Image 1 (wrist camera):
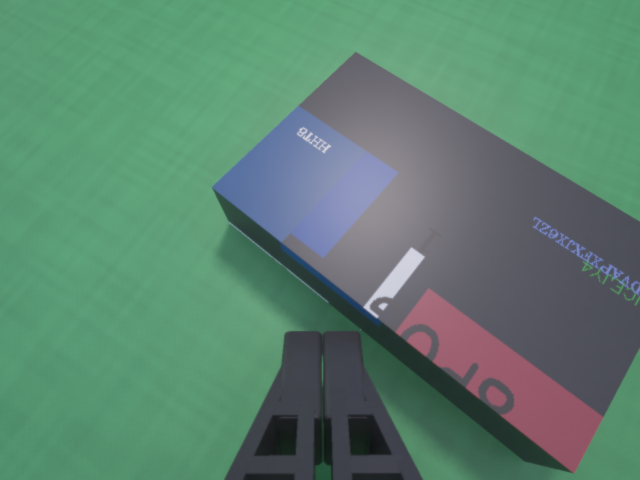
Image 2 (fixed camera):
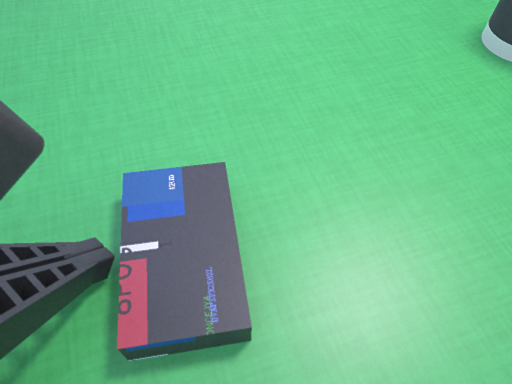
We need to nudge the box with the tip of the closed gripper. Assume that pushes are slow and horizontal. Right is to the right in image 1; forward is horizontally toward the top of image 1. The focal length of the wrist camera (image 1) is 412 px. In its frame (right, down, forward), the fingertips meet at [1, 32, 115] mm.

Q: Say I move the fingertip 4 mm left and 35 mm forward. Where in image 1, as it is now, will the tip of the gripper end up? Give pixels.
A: [310, 239]

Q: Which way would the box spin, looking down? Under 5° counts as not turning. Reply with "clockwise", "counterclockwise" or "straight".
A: clockwise

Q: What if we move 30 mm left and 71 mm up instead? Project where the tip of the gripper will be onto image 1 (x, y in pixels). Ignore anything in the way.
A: [71, 278]

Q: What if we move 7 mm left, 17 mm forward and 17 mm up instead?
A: [296, 277]

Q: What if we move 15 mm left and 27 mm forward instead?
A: [273, 262]
